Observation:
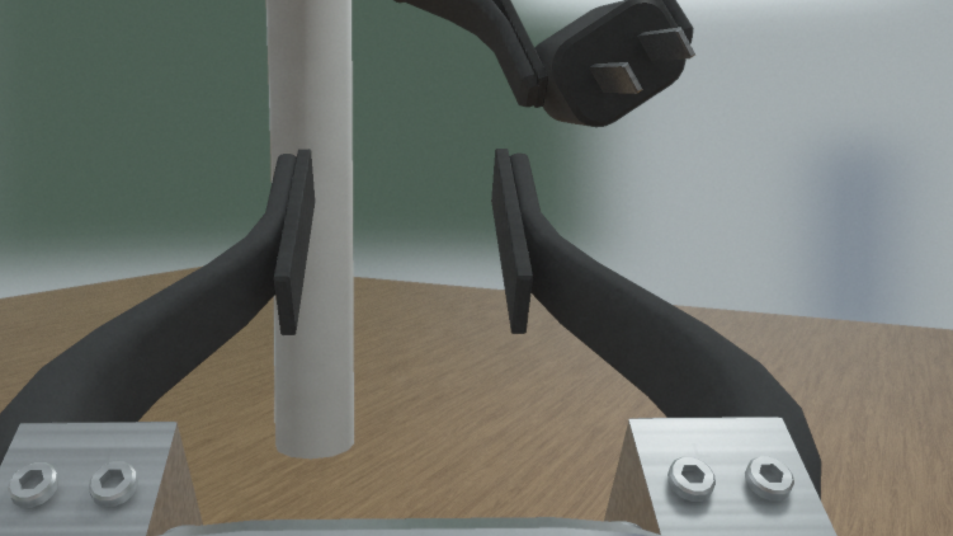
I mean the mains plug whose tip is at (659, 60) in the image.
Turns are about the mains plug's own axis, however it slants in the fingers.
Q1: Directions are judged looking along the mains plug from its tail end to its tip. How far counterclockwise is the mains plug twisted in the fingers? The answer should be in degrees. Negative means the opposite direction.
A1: -16.3
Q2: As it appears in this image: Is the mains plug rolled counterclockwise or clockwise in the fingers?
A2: Counterclockwise
